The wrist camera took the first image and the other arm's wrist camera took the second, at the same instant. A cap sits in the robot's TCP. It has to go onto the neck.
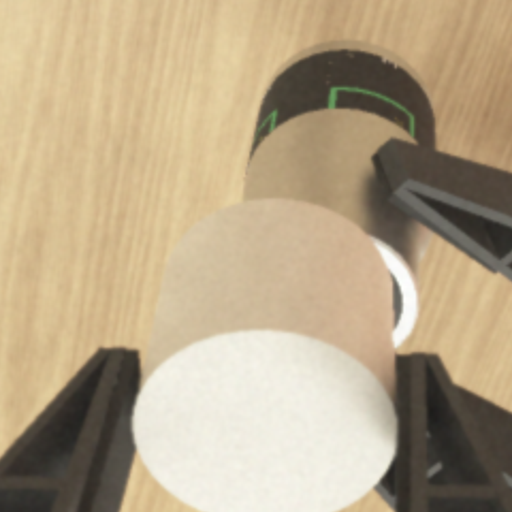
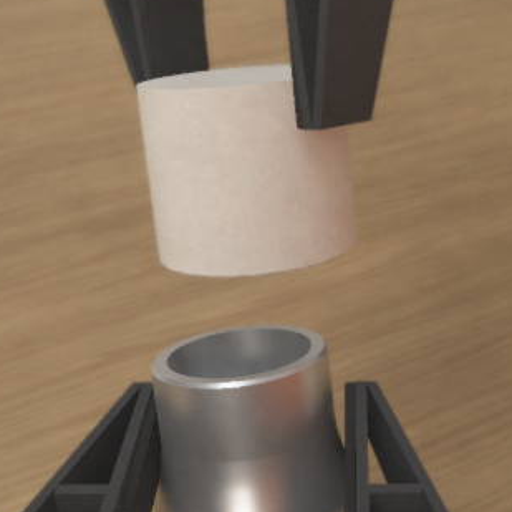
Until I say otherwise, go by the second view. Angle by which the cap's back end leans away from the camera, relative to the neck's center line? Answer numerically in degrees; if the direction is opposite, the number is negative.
-2
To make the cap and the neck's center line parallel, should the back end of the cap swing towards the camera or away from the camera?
away
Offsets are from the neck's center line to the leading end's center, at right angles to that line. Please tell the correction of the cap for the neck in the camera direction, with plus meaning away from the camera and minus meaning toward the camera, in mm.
-11.4 mm
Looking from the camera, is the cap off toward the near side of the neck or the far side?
Far side
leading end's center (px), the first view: [278, 292]
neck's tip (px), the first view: [331, 303]
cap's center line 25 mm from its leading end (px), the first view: [266, 427]
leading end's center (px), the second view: [259, 248]
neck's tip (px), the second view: [239, 351]
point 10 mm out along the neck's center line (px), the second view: [231, 284]
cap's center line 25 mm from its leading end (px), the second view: [241, 81]
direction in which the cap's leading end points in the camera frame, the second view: [0.08, 0.96, 0.26]
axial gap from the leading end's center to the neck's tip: 12.1 mm
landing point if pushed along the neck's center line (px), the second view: [267, 324]
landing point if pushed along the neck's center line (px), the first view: [286, 240]
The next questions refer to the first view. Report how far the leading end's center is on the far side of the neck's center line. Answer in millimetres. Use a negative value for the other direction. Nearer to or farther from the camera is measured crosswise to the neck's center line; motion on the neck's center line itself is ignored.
-9.9
